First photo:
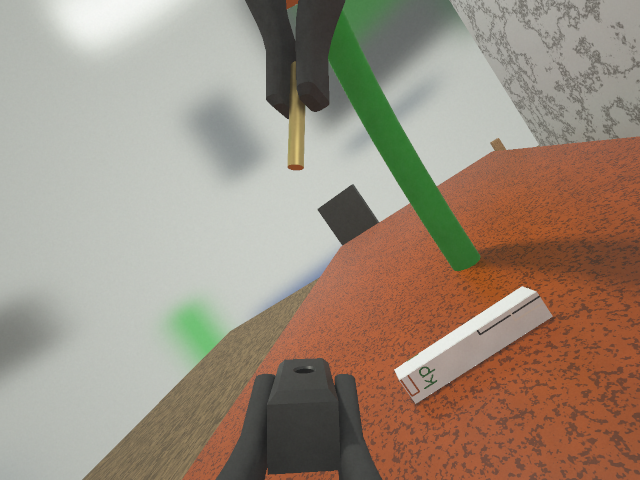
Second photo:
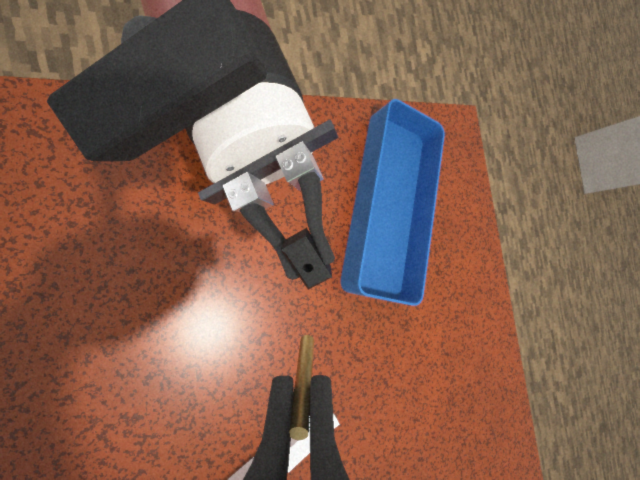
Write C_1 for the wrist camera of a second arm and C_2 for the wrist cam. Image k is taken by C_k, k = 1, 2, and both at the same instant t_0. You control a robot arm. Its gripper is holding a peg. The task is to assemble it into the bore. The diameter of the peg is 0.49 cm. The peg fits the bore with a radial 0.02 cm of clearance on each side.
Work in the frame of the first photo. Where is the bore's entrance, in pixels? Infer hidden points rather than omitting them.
(304, 369)
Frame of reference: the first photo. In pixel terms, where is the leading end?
(295, 167)
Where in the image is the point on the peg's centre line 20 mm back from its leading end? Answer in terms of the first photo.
(297, 104)
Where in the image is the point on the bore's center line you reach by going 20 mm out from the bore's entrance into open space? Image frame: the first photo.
(303, 295)
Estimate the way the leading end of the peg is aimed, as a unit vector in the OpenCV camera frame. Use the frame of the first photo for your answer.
[-0.02, 0.99, -0.12]
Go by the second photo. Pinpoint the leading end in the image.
(307, 340)
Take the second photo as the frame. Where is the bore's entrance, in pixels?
(308, 268)
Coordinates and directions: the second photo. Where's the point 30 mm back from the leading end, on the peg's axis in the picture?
(299, 423)
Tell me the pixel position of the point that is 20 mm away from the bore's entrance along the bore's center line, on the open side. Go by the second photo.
(307, 287)
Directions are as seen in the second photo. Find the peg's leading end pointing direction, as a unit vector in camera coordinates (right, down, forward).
[0.02, -0.38, 0.92]
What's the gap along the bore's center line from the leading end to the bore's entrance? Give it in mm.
58 mm
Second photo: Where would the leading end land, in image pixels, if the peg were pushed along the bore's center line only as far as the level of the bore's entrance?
(310, 266)
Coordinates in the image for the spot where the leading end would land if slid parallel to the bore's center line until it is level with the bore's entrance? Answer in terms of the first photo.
(299, 370)
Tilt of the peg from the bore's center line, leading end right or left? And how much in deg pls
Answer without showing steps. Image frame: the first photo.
left, 2.6°
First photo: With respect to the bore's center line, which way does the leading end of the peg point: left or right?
left
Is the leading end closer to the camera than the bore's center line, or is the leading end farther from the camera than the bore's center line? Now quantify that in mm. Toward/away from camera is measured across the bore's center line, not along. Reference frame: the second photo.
closer, 1 mm
